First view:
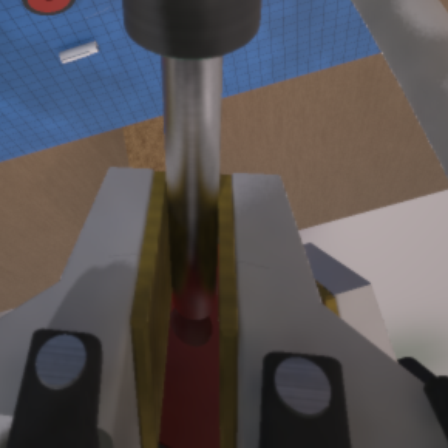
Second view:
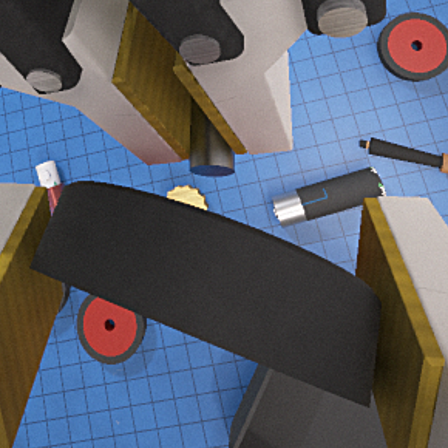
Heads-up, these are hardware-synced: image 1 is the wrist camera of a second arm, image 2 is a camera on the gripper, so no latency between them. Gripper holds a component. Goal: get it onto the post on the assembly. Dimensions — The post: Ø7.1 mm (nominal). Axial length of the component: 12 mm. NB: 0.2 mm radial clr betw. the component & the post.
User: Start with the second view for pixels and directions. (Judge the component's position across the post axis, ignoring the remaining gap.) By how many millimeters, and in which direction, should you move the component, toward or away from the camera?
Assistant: 1.2 mm toward the camera
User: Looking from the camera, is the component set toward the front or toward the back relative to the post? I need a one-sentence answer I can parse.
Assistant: It is set toward the back.
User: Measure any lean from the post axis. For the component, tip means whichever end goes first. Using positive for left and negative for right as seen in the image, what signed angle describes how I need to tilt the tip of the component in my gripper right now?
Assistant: 16°
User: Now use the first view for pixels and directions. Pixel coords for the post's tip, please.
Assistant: (194, 296)
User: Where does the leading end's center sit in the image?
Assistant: (191, 323)
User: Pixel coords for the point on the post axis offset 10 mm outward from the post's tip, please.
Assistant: (194, 329)
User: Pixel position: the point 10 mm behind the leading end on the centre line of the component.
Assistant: (177, 357)
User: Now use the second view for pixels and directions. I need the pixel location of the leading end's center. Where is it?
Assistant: (211, 242)
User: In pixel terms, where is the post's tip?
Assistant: (212, 171)
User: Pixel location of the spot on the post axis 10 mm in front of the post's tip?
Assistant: (211, 240)
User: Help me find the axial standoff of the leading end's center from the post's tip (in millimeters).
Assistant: 10.2 mm
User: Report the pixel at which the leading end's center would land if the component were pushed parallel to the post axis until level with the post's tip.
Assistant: (211, 173)
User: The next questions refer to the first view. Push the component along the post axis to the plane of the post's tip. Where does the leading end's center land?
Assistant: (190, 289)
